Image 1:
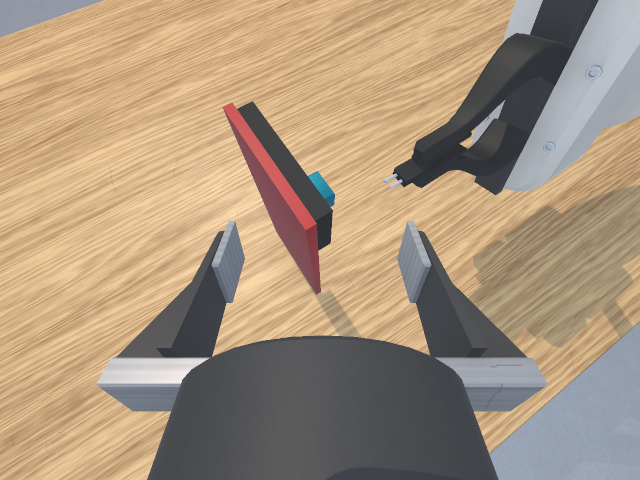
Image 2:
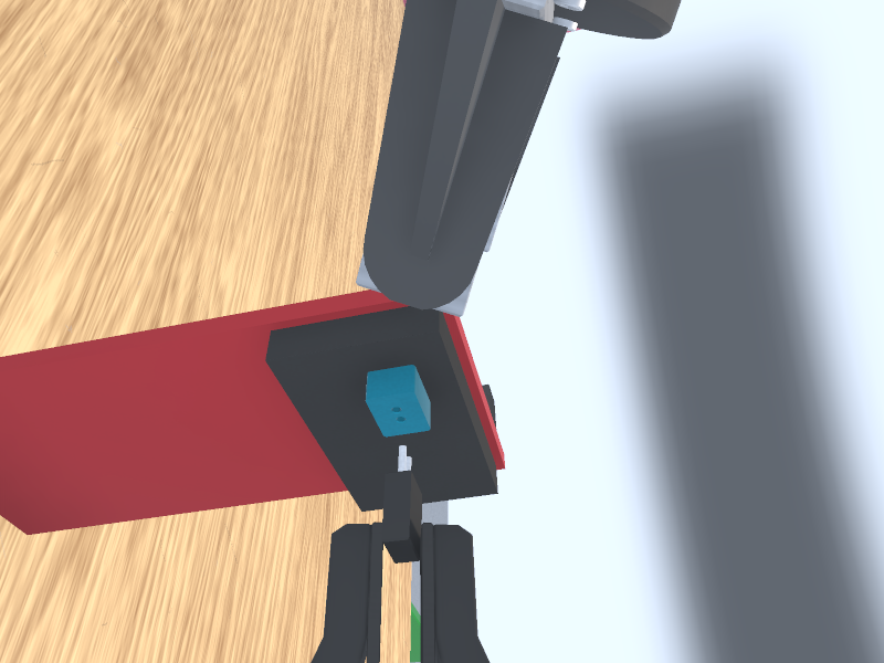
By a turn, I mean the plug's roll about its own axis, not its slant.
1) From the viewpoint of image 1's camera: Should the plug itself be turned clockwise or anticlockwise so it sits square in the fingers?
Anticlockwise
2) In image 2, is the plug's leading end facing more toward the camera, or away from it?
Away
